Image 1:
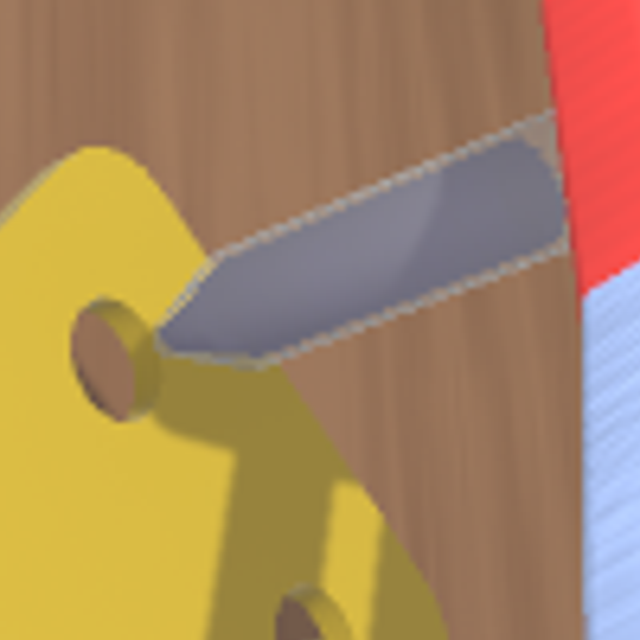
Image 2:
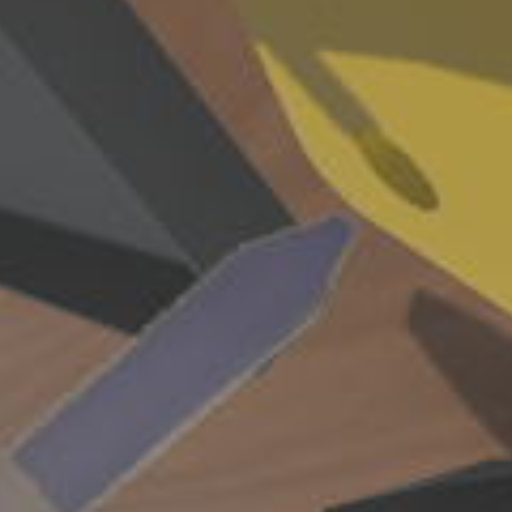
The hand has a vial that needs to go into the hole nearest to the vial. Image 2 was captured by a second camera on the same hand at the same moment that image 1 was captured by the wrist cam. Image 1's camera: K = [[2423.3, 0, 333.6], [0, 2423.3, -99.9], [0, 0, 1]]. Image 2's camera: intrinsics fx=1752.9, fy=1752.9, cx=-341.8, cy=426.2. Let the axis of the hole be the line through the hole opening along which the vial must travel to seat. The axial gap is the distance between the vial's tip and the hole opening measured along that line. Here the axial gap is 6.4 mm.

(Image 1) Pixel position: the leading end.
[162, 340]

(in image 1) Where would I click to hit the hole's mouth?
[116, 359]

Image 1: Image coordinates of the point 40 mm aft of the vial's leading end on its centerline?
[535, 190]

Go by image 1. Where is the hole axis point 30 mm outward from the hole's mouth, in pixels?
[378, 254]

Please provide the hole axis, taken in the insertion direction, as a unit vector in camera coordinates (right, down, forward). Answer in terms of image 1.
[-0.74, 0.38, 0.55]

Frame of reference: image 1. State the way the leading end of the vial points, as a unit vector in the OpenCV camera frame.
[-0.74, 0.38, 0.55]

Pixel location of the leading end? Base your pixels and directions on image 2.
[350, 219]

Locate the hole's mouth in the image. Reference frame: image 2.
[395, 169]

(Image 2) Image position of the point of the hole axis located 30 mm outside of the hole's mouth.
[157, 375]

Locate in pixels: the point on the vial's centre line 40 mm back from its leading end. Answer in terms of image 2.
[36, 490]

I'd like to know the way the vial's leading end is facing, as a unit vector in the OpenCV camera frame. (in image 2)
[0.74, -0.66, -0.09]

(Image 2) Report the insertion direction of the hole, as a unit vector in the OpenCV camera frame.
[0.74, -0.66, -0.09]

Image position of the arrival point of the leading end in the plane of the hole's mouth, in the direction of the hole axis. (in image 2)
[401, 175]

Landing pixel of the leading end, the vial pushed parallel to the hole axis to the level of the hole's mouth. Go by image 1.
[110, 361]

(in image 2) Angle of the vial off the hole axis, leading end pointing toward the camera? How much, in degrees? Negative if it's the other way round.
0.0

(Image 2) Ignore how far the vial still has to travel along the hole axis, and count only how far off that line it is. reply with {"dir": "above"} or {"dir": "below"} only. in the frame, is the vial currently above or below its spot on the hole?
{"dir": "below"}

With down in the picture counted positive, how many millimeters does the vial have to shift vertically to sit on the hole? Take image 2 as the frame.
-0.8 mm

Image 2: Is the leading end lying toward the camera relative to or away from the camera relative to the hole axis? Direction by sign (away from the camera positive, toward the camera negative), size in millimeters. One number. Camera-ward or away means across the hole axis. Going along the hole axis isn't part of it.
-0.2
